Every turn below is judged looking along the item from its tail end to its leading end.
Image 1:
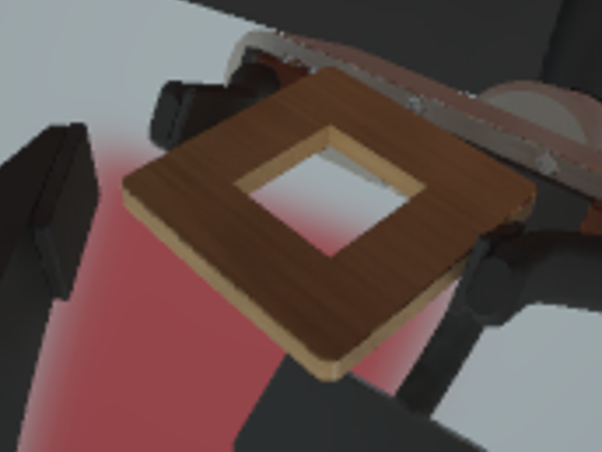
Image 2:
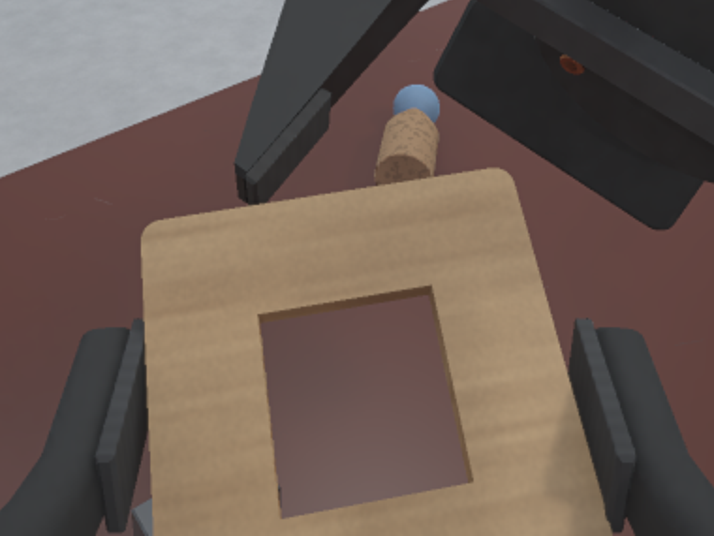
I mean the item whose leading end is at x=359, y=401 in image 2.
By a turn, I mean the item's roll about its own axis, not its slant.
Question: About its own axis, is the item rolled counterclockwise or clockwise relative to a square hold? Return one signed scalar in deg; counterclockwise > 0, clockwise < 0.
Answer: 9
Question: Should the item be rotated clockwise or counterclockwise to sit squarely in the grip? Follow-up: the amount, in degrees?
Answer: 9° clockwise
